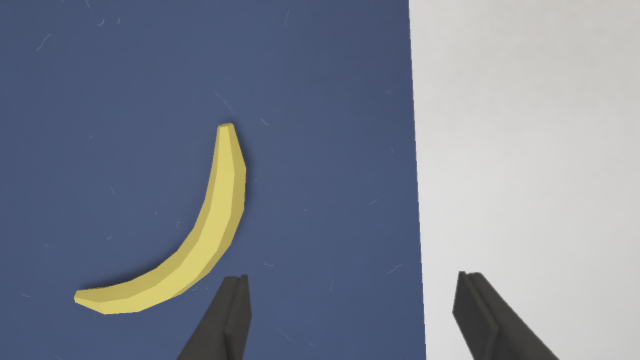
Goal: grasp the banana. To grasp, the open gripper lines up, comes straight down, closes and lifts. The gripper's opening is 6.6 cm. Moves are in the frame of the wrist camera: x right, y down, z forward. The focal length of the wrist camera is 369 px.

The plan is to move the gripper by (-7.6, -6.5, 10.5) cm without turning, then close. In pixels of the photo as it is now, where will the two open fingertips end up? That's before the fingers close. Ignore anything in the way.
(158, 133) and (266, 131)

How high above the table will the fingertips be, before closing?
0.3 cm

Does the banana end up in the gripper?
Yes.

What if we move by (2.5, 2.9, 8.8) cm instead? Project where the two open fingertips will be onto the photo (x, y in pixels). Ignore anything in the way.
(323, 299) and (441, 297)

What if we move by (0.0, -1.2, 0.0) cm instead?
(250, 259) and (455, 256)

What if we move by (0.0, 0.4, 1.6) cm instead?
(258, 291) and (438, 288)

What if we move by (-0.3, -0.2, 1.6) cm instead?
(251, 276) and (431, 273)

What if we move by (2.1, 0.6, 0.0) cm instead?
(315, 313) and (520, 310)

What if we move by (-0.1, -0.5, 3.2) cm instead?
(262, 257) and (423, 255)

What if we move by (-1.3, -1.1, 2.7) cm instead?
(231, 245) and (398, 242)
